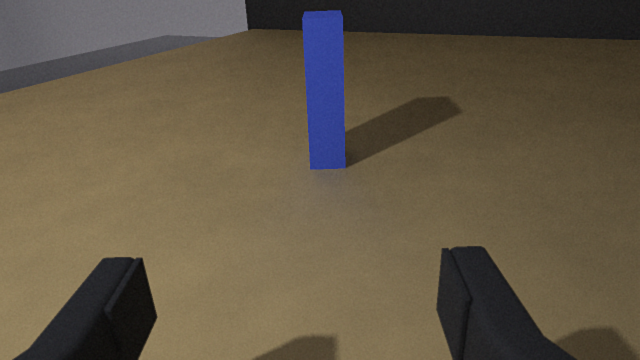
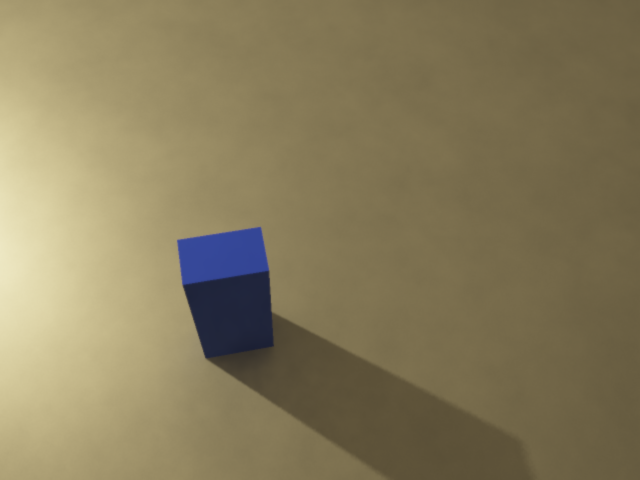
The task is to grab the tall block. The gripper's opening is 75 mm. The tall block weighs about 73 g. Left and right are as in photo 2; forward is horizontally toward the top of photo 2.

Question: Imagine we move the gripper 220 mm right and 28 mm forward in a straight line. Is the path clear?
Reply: Yes
